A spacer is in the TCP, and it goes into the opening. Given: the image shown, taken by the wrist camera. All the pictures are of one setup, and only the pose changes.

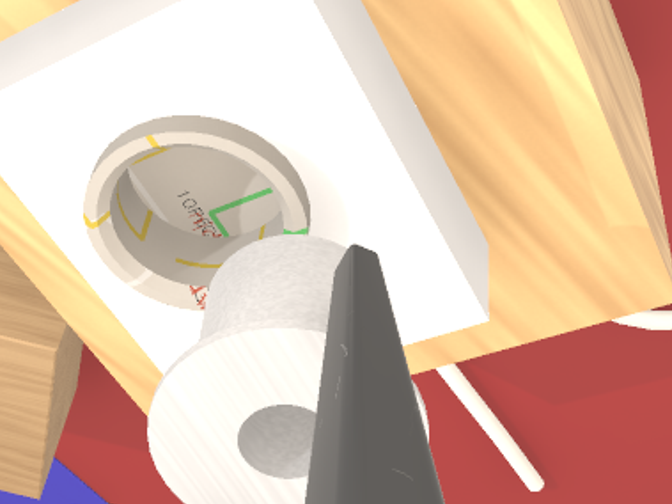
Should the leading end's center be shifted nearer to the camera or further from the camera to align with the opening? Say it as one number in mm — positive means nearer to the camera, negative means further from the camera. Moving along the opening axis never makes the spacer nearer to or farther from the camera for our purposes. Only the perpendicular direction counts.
0.2
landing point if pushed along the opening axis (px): (304, 252)

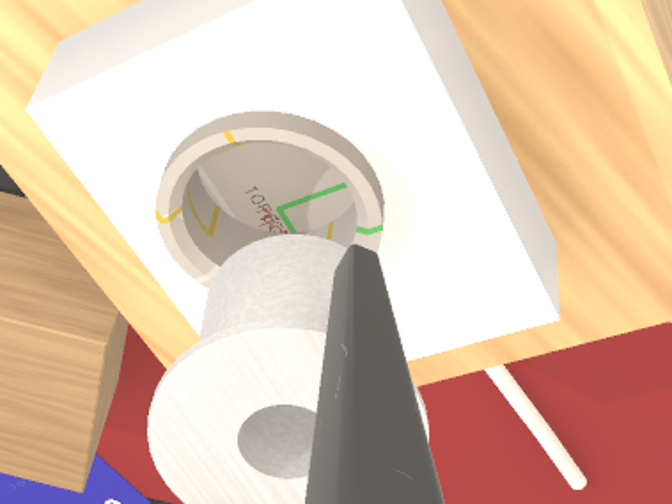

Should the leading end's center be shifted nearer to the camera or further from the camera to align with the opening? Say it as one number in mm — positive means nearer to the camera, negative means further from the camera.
2.8
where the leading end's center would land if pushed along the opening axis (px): (306, 244)
